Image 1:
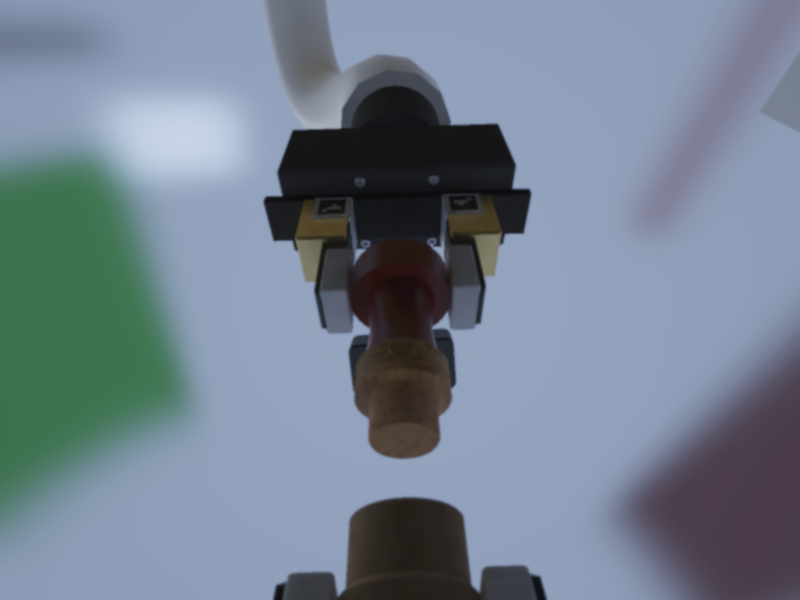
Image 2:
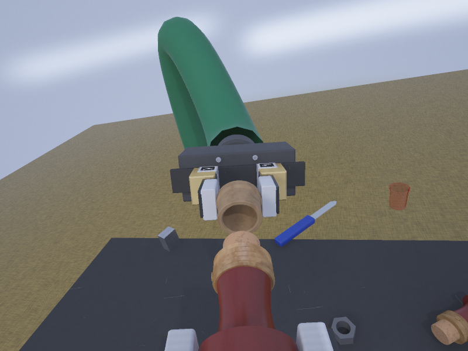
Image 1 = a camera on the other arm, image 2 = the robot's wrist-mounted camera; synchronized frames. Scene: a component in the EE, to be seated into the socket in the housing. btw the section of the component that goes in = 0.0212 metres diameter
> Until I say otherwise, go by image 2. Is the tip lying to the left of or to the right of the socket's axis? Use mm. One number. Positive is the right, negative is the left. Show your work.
Tip at (241, 244), socket at (240, 219)
Gap along the axis ≈ 22.1 mm
Pushed straight in, it lands at (240, 219)
Its miss has a component of 0.0 px to the left
Scale that way ≈ 1.55 px/mm
Offset = 0.0 / 1.55 = 0.0 mm
Answer: 0.0
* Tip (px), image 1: (404, 441)
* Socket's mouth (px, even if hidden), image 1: (406, 521)
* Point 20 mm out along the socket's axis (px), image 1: (404, 448)
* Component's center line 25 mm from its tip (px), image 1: (402, 372)
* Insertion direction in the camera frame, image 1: [0.02, 0.68, -0.73]
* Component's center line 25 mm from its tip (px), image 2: (243, 280)
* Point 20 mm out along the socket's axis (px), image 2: (241, 241)
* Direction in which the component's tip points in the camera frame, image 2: [-0.02, -0.50, 0.87]
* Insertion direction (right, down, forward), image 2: [-0.02, -0.50, 0.87]
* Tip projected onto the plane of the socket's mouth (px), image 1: (406, 521)
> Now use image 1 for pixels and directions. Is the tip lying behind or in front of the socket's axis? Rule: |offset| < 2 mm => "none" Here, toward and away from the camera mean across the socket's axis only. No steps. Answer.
none
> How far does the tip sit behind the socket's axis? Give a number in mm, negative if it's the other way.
0.0
